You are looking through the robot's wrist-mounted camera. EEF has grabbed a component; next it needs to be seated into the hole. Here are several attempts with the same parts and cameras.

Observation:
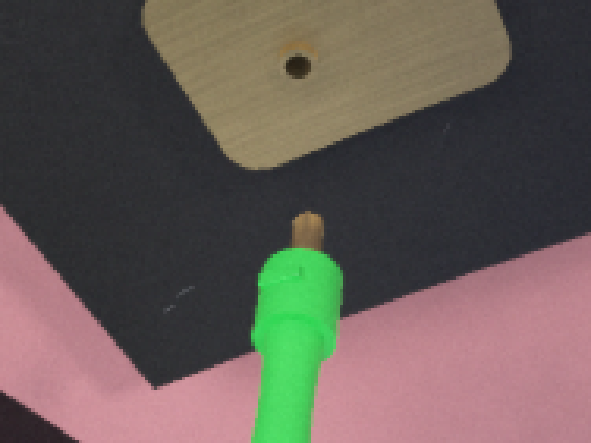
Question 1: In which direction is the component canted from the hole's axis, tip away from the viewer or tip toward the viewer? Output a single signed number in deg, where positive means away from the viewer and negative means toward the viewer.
-8.2
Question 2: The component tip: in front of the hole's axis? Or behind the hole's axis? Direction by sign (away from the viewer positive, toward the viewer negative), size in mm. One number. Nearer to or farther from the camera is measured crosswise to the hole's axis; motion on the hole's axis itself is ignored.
-1.2
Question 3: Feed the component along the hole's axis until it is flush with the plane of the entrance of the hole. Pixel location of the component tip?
(298, 61)

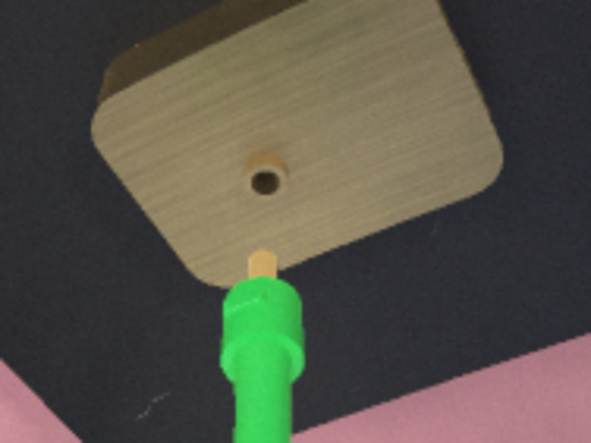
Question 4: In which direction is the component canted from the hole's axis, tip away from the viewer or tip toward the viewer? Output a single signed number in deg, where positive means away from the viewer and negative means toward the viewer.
0.0
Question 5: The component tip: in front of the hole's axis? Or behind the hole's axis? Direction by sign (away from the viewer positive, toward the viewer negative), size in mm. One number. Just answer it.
-1.0
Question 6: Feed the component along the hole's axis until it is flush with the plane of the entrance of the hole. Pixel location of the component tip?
(262, 178)

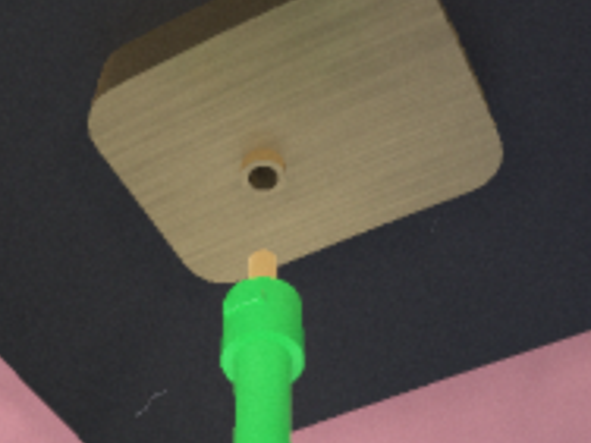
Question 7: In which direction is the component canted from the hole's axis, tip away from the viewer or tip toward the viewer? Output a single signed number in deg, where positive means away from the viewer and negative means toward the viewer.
0.1
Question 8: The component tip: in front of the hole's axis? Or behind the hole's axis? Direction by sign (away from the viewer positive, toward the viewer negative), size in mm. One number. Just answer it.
0.2
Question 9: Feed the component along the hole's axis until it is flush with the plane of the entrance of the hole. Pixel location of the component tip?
(263, 179)

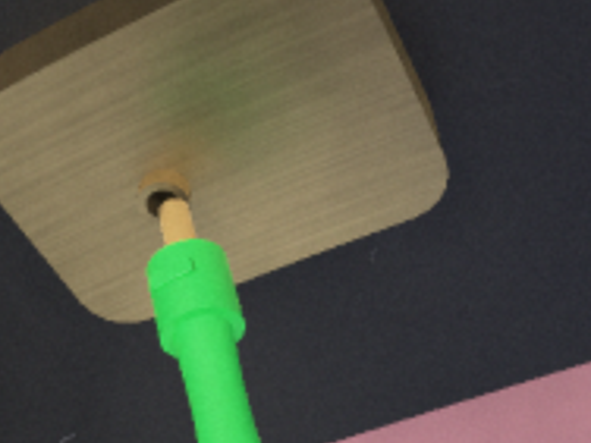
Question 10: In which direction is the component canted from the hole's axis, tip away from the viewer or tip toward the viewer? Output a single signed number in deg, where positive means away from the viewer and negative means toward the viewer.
-11.0
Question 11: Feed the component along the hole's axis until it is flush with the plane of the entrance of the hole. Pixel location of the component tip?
(173, 204)

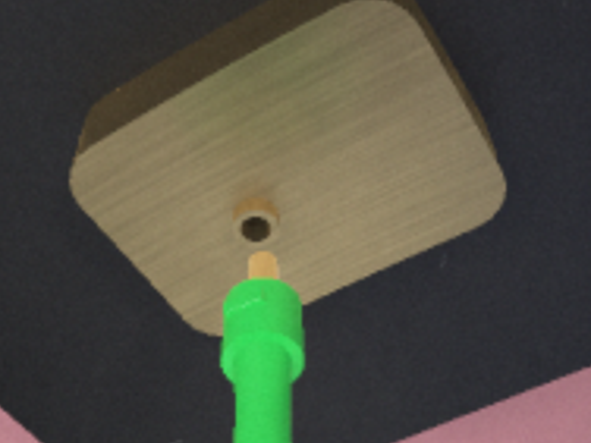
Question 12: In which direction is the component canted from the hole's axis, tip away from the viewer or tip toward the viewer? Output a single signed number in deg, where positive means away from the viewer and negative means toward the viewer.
0.0
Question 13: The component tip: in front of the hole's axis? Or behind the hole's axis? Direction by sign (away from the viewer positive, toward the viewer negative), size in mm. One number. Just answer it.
-1.8
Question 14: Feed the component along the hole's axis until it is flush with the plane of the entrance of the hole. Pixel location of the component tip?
(262, 219)

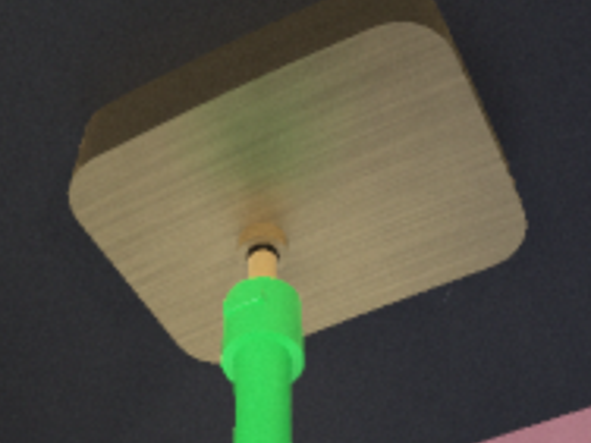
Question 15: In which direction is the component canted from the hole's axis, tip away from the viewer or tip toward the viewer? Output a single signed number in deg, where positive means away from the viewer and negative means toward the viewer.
0.0
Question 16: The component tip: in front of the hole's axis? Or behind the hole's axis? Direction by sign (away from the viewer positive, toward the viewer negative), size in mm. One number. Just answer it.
0.0
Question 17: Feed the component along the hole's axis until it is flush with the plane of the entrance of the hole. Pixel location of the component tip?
(262, 256)

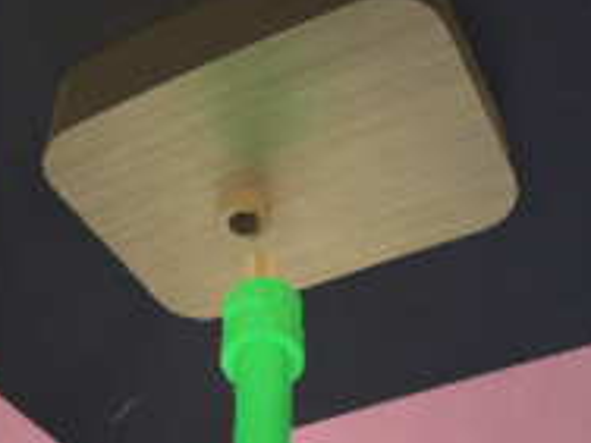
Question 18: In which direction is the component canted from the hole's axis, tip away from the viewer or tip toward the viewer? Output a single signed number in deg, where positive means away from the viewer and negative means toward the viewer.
8.6
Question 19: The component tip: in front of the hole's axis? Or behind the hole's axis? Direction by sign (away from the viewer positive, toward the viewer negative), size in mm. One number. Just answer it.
5.7
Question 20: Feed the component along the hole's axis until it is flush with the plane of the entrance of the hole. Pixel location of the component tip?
(262, 252)

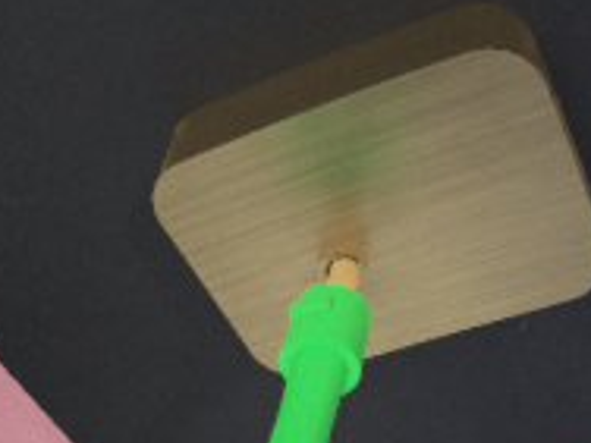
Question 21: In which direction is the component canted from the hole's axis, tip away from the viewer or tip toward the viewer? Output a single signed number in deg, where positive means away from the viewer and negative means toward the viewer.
0.3
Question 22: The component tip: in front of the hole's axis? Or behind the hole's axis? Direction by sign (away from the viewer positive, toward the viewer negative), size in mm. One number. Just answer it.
-0.9
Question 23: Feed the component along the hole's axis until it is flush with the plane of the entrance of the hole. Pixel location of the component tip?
(345, 267)
